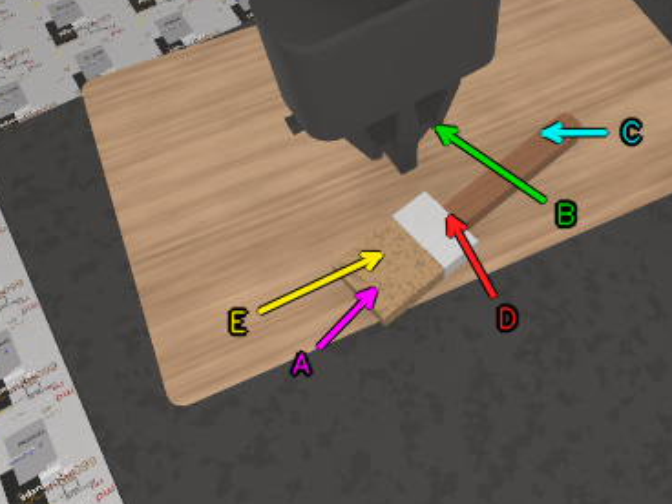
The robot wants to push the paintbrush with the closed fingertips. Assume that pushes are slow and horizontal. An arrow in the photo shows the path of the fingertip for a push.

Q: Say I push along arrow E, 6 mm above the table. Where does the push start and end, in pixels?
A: From [260, 311] to [379, 255]

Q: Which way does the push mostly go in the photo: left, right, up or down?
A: right

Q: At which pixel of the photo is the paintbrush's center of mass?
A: [451, 220]

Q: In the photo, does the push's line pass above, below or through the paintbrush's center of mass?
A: Through it

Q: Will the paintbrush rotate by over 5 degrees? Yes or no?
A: No
